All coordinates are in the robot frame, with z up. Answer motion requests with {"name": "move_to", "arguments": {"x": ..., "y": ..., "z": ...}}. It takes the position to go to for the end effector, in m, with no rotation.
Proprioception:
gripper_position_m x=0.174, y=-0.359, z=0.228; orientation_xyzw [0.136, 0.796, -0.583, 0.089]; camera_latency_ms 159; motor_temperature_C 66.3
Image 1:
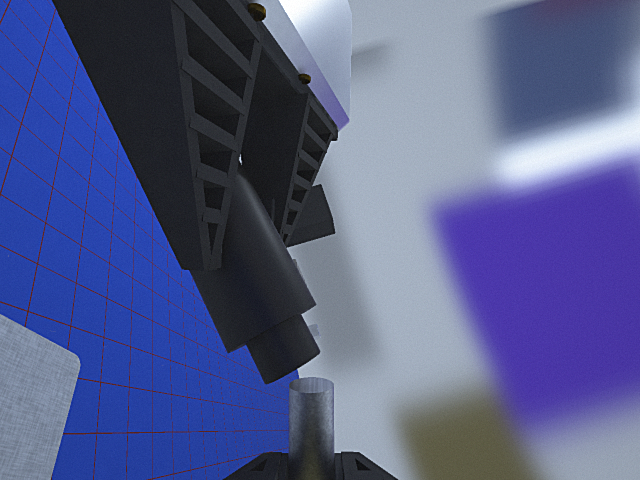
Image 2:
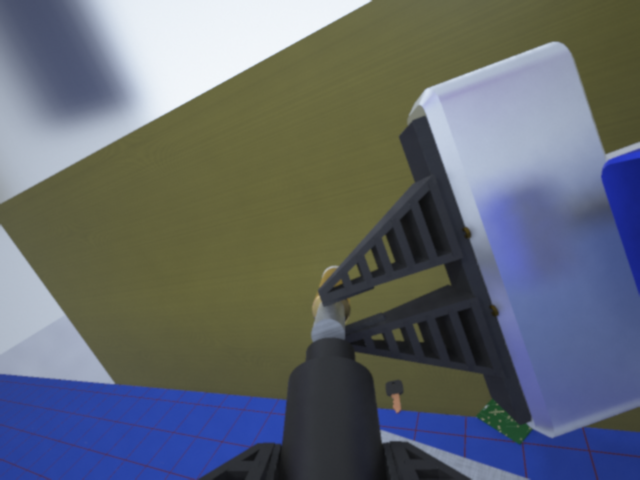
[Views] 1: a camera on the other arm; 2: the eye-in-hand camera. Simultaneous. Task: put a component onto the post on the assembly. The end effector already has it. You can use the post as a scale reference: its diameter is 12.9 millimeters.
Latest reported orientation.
[0.136, 0.796, -0.583, 0.089]
